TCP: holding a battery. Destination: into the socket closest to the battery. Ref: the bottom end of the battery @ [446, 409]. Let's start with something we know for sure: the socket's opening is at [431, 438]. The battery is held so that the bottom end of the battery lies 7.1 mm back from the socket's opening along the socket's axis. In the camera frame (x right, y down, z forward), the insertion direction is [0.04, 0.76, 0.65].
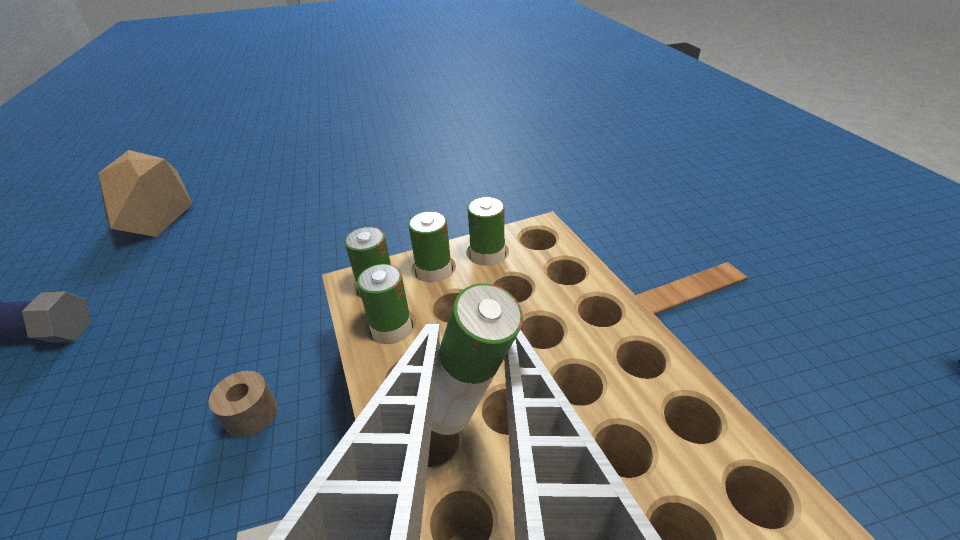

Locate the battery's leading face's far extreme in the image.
[442, 386]
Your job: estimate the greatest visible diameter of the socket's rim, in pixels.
56
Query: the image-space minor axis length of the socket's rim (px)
49
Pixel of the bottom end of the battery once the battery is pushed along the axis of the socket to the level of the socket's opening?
[447, 420]
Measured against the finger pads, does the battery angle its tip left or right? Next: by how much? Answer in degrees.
11 degrees left
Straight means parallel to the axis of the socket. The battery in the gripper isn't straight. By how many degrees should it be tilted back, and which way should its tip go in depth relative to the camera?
14°, tip toward the camera
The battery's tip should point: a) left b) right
b
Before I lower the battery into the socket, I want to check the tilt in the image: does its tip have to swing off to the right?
Yes
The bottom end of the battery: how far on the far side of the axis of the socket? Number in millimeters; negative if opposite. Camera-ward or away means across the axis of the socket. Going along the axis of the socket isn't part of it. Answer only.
5.5
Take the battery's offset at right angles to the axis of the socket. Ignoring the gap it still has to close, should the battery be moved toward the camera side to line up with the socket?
Yes
